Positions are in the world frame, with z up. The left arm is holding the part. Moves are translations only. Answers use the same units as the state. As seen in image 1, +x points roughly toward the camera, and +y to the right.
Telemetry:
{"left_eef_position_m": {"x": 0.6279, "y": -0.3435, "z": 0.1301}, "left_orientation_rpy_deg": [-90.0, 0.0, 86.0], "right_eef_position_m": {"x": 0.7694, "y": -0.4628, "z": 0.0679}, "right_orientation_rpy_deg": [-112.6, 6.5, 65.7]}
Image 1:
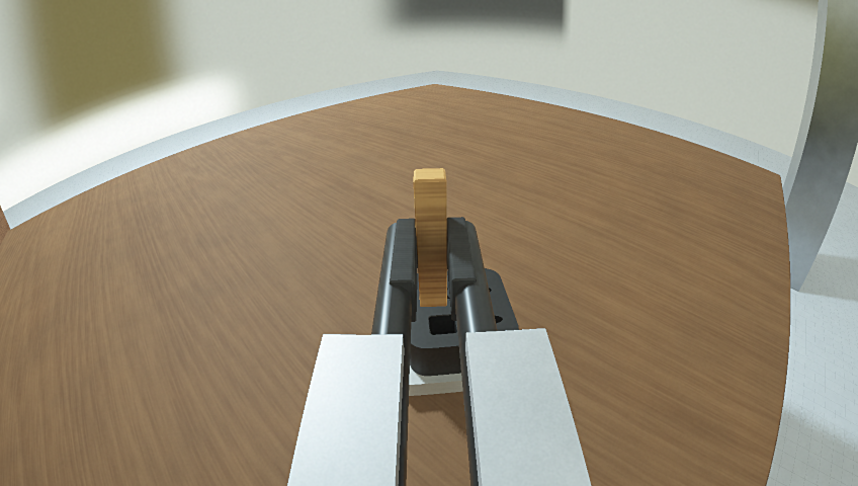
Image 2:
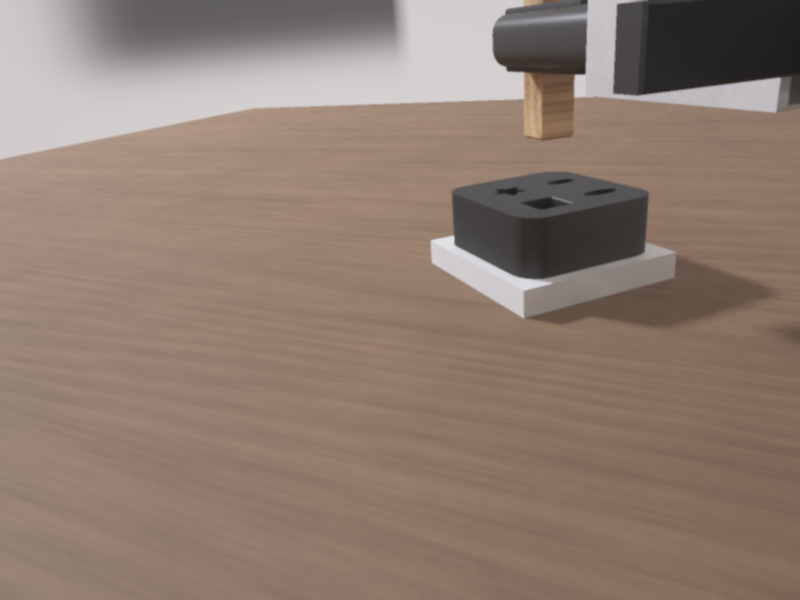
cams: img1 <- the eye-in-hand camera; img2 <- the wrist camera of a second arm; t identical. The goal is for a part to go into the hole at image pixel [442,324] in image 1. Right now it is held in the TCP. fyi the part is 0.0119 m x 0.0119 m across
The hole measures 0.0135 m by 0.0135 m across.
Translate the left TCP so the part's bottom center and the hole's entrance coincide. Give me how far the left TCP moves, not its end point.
{"x": -0.0081, "y": 0.0050, "z": -0.0245}

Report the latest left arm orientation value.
[-90.0, 0.0, 86.0]

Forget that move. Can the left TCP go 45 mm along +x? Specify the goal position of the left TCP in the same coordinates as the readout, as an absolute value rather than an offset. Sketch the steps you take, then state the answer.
Now at {"x": 0.6279, "y": -0.3435, "z": 0.1301}
Move by {"x": 0.0450, "y": 0.0000, "z": 0.0000}
x: 0.6279 + 0.0450 = 0.6729
y: -0.3435 + 0.0000 = -0.3435
z: 0.1301 + 0.0000 = 0.1301
Answer: {"x": 0.6729, "y": -0.3435, "z": 0.1301}
